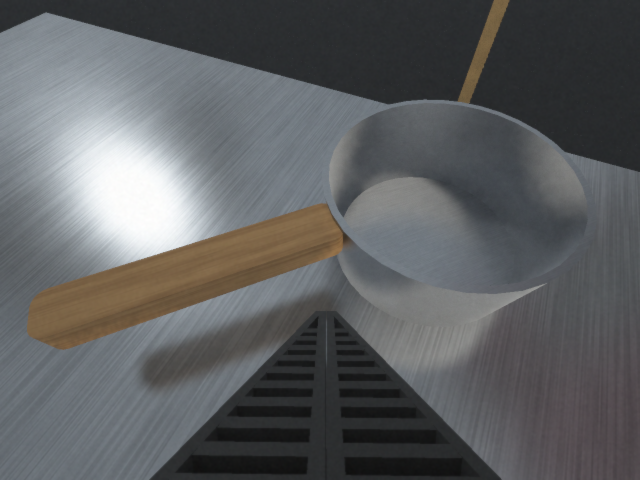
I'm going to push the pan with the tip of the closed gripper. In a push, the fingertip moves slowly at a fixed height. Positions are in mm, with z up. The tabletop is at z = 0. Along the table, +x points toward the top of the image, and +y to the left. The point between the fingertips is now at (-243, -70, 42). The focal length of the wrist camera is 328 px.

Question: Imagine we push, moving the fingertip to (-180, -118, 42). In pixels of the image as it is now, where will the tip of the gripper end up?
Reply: (417, 208)

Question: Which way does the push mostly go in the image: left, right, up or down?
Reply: up

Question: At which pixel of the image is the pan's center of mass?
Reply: (418, 223)

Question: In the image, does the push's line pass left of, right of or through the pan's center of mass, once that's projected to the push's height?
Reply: Through it

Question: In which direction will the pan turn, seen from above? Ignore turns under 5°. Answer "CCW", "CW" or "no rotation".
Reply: no rotation

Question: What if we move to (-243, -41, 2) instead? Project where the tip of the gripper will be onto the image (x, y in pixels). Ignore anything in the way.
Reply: (270, 353)

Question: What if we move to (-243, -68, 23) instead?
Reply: (323, 340)

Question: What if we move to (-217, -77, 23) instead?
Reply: (339, 289)

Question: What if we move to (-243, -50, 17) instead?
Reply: (284, 344)

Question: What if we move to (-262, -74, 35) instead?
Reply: (336, 379)

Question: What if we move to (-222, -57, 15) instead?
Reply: (301, 305)
